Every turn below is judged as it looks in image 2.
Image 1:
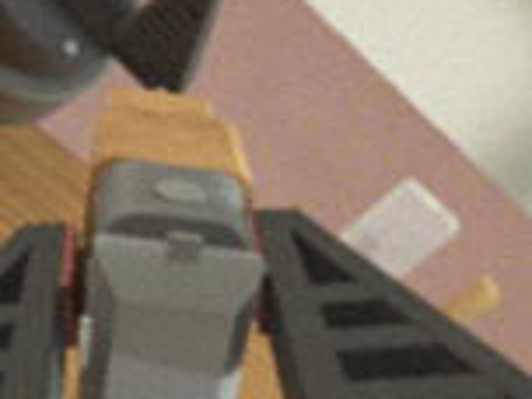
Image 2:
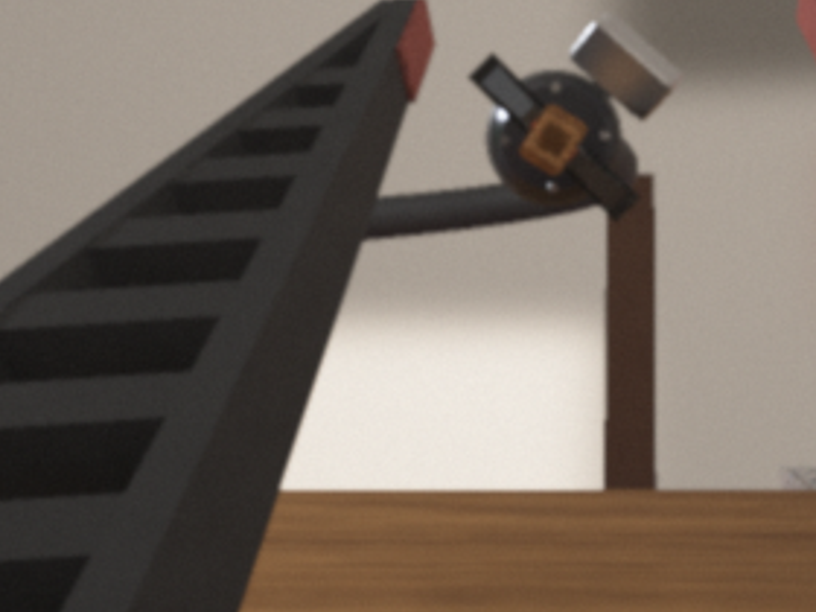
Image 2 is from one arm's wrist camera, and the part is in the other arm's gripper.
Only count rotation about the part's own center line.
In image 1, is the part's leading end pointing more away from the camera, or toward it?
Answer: away

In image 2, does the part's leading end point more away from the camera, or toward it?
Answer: toward

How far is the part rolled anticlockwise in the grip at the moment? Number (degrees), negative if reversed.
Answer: +12
